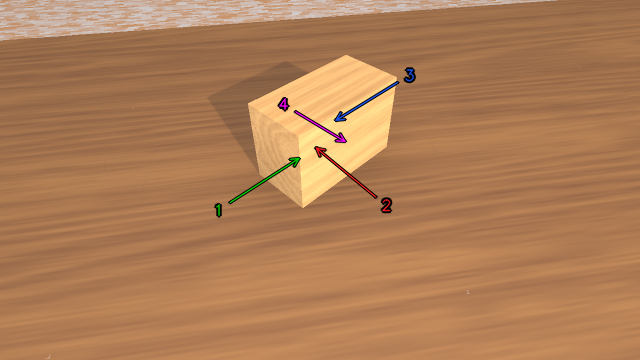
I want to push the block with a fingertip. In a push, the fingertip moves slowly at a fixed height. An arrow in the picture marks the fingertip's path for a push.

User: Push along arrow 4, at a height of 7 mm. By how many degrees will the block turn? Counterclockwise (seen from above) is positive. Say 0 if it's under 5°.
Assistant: -44
